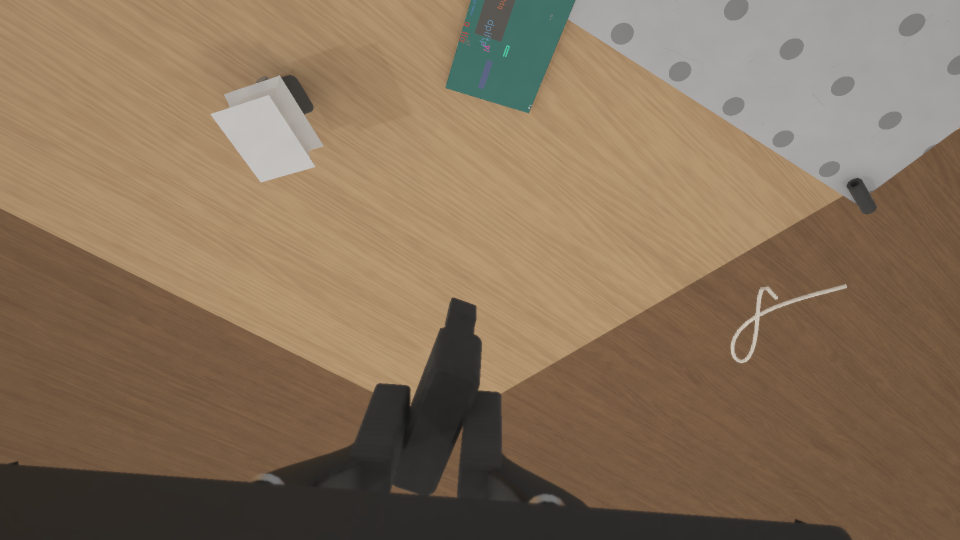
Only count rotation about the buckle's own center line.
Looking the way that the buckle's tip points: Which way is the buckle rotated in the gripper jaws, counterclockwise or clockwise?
Clockwise

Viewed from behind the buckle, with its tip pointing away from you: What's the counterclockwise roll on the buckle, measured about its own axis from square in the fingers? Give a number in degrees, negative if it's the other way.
-17

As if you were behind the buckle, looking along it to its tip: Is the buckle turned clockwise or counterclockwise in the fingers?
Clockwise

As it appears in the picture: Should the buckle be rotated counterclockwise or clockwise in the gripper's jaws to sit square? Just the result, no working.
Counterclockwise

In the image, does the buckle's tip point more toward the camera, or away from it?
Away
